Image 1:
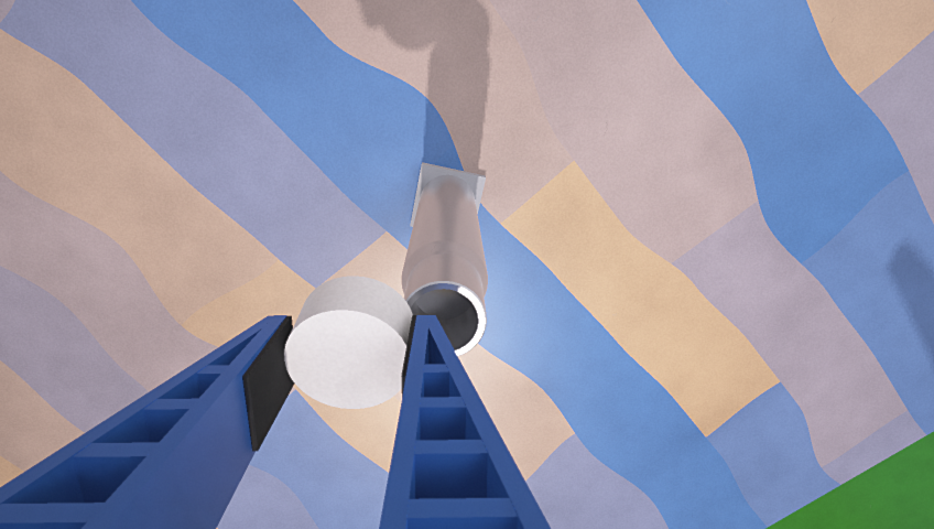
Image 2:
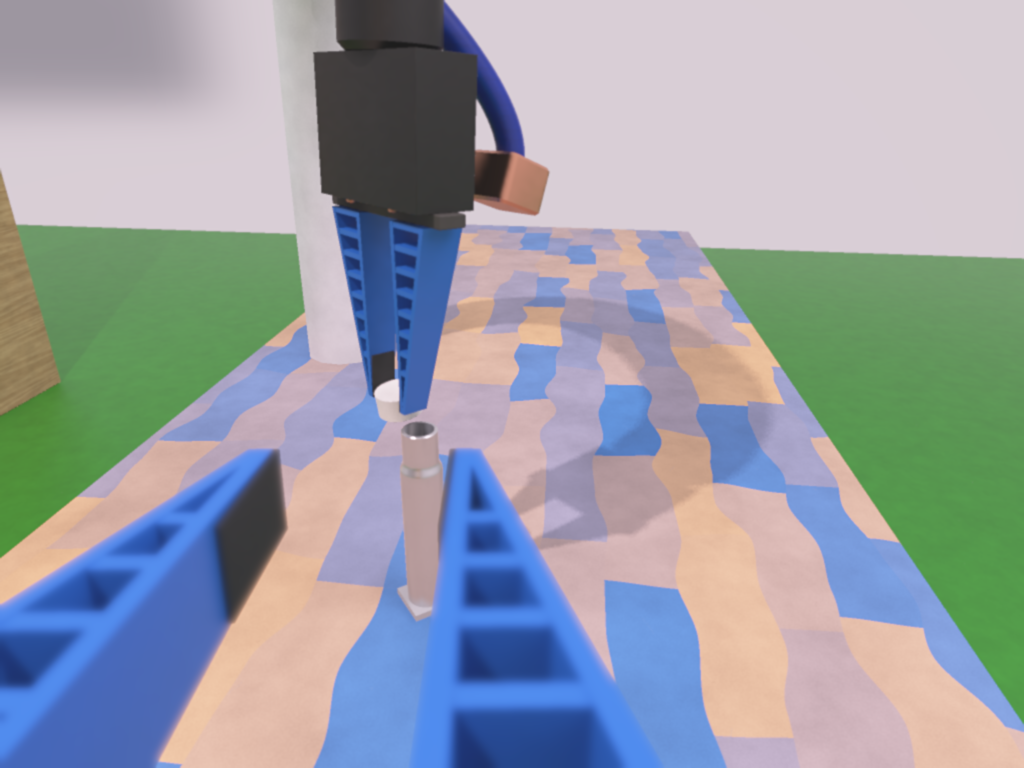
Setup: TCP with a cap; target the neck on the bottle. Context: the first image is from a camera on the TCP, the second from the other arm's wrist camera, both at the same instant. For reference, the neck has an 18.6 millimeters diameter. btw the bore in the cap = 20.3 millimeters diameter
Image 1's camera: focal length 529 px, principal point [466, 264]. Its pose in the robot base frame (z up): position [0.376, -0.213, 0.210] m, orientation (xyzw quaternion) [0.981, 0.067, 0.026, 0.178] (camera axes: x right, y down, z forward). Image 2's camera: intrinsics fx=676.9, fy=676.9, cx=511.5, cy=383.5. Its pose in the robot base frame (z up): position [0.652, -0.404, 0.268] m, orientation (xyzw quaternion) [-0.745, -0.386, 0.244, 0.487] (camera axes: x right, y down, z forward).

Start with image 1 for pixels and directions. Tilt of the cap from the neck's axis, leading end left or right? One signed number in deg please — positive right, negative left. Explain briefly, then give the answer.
Leading end at [358, 324]
10 mm back along its center line: [350, 354]
If it were straight, that would be at [349, 348]
The difference has a component of 1.5 px right
At about 5.38 px/mm, that's 1.5 / 5.38 = 0.3 mm
Its rear end leans asin(0.3 / 10) = 2° that way, so its leading end points left
Final answer: -2
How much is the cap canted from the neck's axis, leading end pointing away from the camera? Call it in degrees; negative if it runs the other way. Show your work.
Leading end at [358, 324]
10 mm back along its center line: [350, 354]
If it were straight, that would be at [349, 348]
The difference has a component of 6.2 px away from the camera
At about 4.62 px/mm, that's 6.2 / 4.62 = 1.3 mm
Its rear end leans asin(1.3 / 10) = 7° that way, so its leading end points towards the camera
Final answer: -7
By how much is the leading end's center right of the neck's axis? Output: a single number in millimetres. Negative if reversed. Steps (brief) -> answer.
Leading end at [358, 324], neck at [443, 321]
Gap along the axis ≈ 3.7 mm
Pushed straight on, it lands at [361, 316]
Its miss has a component of 81.9 px left
Scale that way ≈ 4.71 px/mm
Offset = 81.9 / 4.71 = 17.4 mm
Final answer: -17.4
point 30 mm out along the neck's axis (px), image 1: [440, 406]
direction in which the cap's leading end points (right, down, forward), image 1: [-0.03, -0.48, 0.88]
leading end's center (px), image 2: [401, 410]
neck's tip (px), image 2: [419, 429]
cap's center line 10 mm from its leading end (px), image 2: [398, 393]
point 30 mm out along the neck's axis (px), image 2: [416, 374]
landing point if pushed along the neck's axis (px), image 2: [401, 416]
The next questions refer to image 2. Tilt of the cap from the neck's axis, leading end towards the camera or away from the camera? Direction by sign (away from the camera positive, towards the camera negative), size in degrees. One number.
4
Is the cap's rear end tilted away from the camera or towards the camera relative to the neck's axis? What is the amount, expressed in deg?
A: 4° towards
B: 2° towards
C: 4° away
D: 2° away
A
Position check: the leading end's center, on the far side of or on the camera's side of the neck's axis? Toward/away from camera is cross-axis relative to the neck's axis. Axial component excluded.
far side
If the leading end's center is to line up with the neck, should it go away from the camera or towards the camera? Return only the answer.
towards
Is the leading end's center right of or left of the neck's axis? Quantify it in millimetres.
8.6 mm left
